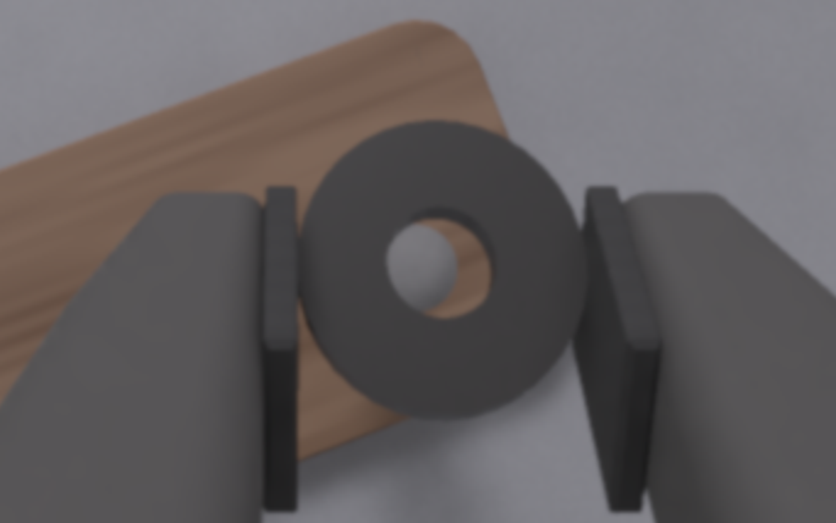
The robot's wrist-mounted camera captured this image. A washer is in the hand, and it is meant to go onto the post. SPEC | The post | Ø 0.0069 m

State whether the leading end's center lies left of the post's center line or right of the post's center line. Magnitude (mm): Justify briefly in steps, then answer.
Leading end at (437, 272), post at (415, 268)
Gap along the axis ≈ 9.5 mm
Pushed straight on, it lands at (426, 270)
Its miss has a component of 10.4 px right
Scale that way ≈ 12.15 px/mm
Offset = 10.4 / 12.15 = 0.9 mm
Answer: 0.9 mm right
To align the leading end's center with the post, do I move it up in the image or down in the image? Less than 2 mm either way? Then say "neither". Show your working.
Leading end at (437, 272), post at (415, 268)
Gap along the axis ≈ 9.5 mm
Pushed straight on, it lands at (426, 270)
Its miss has a component of 2.6 px down in the image
Scale that way ≈ 12.6 px/mm
Offset = 2.6 / 12.6 = 0.2 mm
Answer: neither
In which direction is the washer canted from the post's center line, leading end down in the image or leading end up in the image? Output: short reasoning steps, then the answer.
Leading end at (437, 272)
10 mm back along its center line: (449, 244)
If it were straight, that would be at (450, 274)
The difference has a component of 30.6 px up in the image
At about 14.55 px/mm, that's 30.6 / 14.55 = 2.1 mm
Its tail end leans asin(2.1 / 10) = 12° that way, so its leading end points down in the image
Answer: down
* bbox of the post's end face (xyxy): [373, 225, 457, 311]
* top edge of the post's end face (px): (414, 224)
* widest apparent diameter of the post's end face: 87 px
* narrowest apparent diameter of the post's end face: 83 px
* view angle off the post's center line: 5°
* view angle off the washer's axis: 13°
